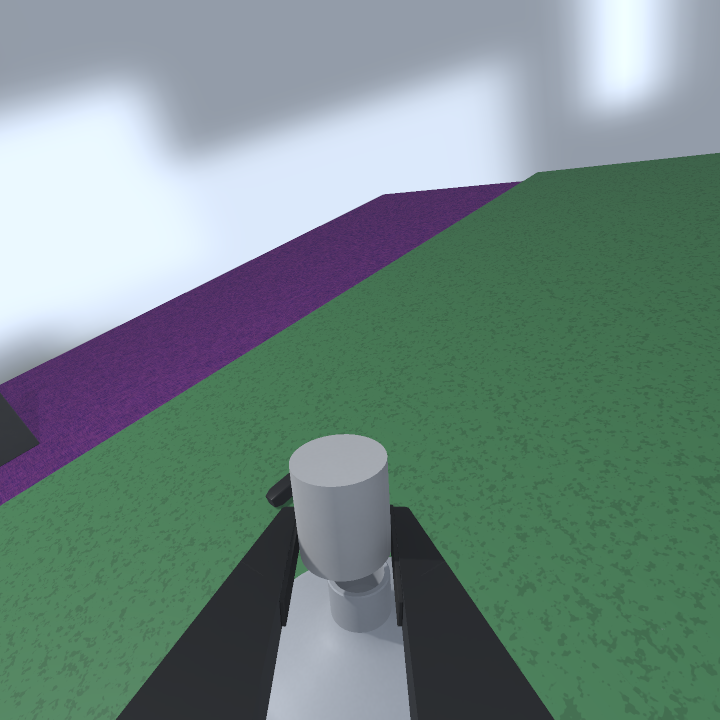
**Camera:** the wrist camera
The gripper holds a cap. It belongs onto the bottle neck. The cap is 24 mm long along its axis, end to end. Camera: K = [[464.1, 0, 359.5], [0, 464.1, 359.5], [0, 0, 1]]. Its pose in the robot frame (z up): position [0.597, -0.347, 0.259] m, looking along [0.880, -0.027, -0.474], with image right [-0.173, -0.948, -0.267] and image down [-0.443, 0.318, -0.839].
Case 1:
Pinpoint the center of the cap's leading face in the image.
[346, 546]
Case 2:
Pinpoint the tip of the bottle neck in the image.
[358, 572]
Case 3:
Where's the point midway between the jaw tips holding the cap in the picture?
[345, 515]
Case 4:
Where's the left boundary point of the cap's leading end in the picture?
[300, 551]
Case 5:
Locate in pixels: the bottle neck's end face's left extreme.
[327, 575]
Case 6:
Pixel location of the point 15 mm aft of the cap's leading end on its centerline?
[341, 492]
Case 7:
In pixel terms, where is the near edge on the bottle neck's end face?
[361, 597]
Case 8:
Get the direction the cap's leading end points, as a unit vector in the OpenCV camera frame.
[0.06, 0.94, 0.33]
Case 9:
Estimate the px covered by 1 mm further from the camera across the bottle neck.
3.0
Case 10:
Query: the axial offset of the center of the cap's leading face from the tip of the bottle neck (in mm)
14
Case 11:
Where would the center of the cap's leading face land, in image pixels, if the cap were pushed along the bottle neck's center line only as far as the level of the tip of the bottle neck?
[350, 592]
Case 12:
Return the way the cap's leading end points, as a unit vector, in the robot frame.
[-0.14, 0.23, -0.96]
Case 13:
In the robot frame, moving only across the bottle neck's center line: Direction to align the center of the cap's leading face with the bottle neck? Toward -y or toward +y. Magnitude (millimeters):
3 mm -y
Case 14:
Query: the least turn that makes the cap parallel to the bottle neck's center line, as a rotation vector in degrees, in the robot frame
[0, 0, 0]
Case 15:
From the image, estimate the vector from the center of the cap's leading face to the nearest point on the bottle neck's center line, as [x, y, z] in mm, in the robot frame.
[5.8, -2.8, -1.5]
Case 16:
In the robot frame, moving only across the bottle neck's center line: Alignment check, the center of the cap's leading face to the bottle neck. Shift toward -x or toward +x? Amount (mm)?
6 mm +x
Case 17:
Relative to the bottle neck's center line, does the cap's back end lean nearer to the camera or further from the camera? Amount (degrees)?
0°
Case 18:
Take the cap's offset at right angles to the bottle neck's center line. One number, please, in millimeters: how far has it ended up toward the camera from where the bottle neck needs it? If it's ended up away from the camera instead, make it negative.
+6 mm
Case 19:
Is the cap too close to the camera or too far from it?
Too close
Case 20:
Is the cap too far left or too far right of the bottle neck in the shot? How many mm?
Left, 3 mm
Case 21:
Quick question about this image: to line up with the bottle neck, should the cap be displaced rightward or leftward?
It should be displaced rightward.
